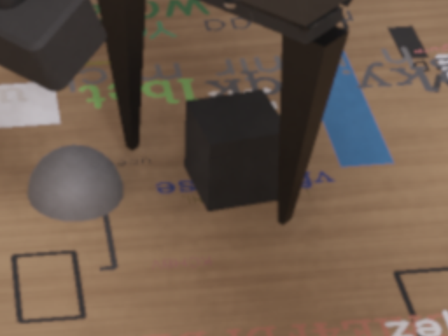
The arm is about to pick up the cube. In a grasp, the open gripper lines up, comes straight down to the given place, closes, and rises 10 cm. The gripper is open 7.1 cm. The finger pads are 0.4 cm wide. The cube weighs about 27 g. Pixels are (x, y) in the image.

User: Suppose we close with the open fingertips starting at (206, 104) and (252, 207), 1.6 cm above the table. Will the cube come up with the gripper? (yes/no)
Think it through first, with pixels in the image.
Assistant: Way in: clear.
The fingers overlap it by 1.6 cm from their tips.
Width at the pads: 3.1 cm
Once gripped, the pads press on it head-on.
Weight: about 27 g
Center of mass: (235, 149), 0.3 cm horizontally from the middle of where it's gripped
The pads can hold that.
Answer: yes
